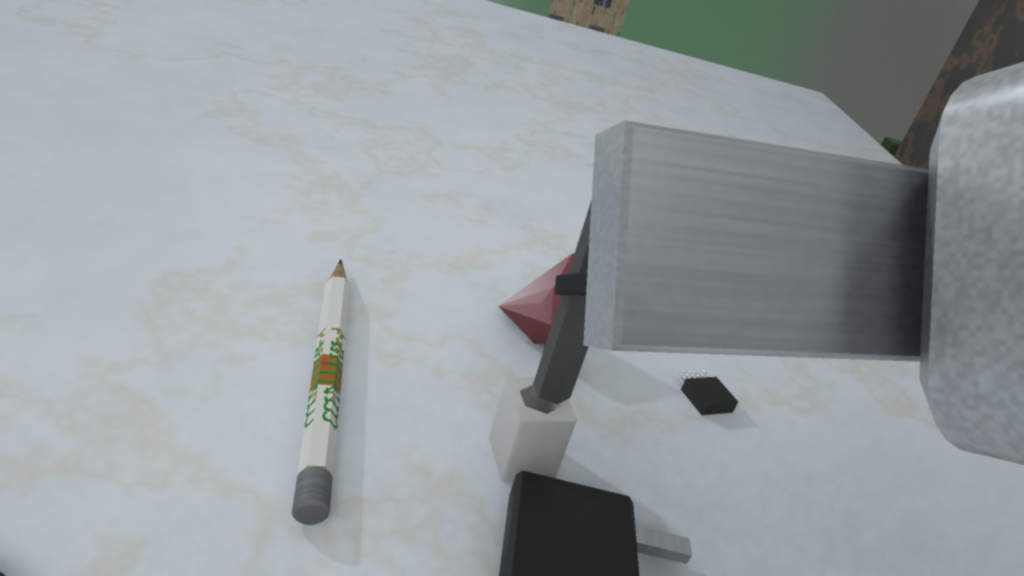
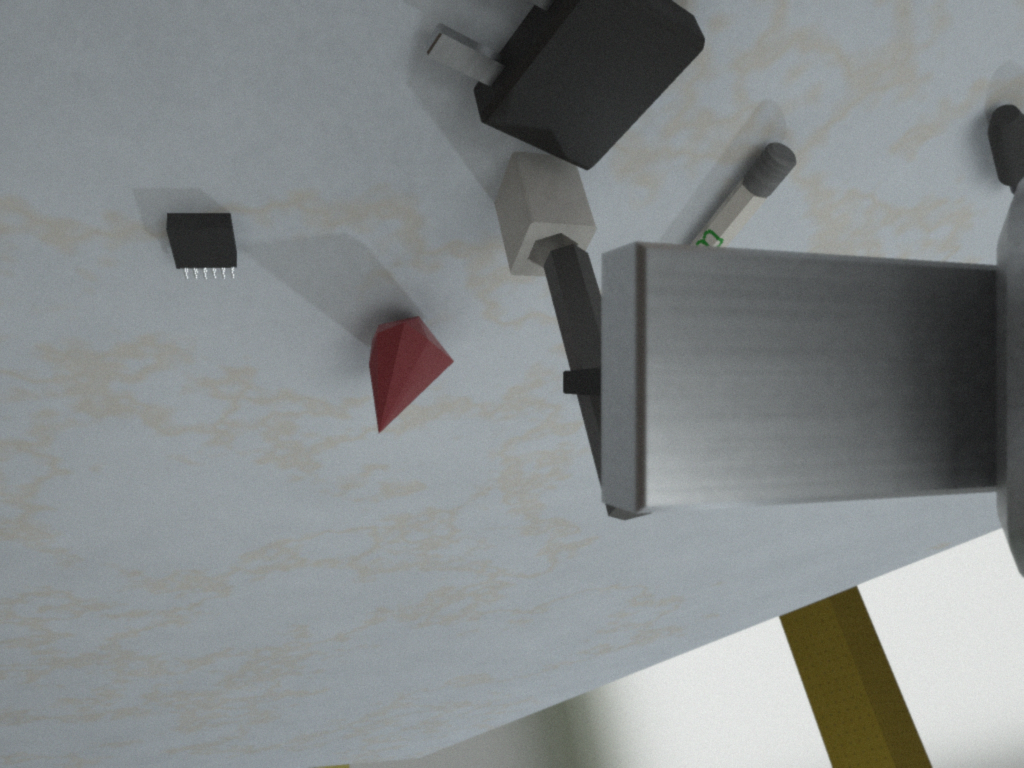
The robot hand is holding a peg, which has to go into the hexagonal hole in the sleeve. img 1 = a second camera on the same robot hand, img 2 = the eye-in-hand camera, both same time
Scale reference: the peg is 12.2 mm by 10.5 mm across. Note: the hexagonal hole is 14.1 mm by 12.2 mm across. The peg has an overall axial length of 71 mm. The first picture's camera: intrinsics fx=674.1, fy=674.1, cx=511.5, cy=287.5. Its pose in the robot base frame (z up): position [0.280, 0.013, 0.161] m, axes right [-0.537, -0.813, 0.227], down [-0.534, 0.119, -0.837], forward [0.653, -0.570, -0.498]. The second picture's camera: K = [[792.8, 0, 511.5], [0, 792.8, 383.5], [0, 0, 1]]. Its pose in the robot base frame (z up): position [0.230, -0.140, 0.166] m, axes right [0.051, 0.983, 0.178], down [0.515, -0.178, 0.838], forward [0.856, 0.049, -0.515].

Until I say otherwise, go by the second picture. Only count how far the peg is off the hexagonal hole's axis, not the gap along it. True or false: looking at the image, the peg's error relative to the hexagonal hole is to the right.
True
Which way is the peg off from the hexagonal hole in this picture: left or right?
right
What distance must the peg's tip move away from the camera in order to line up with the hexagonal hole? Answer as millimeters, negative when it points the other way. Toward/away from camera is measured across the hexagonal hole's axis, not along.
+4.7
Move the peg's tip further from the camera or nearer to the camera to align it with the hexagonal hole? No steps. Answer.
Further
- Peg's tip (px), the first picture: (551, 391)
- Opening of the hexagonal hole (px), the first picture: (540, 398)
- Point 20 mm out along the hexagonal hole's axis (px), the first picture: (557, 348)
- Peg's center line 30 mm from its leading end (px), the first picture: (578, 310)
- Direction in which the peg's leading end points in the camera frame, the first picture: [-0.23, 0.84, 0.50]
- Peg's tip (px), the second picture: (565, 259)
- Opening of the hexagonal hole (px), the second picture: (552, 251)
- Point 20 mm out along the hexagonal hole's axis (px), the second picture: (568, 309)
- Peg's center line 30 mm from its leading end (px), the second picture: (592, 353)
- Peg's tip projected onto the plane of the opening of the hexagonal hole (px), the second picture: (559, 237)
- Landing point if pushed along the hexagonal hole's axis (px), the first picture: (545, 410)
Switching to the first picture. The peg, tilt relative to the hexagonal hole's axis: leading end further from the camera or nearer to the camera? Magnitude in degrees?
0°
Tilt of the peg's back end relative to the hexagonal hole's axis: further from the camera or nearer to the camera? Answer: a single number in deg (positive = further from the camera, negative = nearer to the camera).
0
